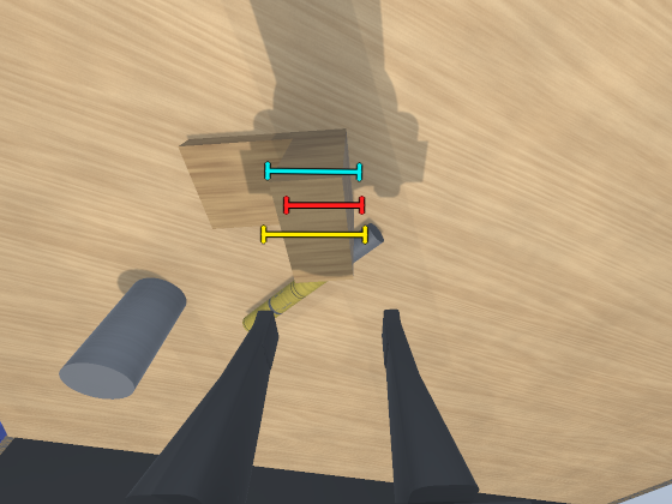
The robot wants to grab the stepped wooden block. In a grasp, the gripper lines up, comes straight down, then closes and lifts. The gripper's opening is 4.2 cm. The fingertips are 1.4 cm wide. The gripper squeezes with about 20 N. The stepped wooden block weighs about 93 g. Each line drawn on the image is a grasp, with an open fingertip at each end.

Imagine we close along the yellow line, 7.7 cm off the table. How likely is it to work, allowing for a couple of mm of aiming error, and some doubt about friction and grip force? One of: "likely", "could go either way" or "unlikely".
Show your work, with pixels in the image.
Open fingertips: (263, 234) and (365, 234)
Way in: clear.
Between the pads: nothing. They close 0.6 cm short of it.
Answer: unlikely
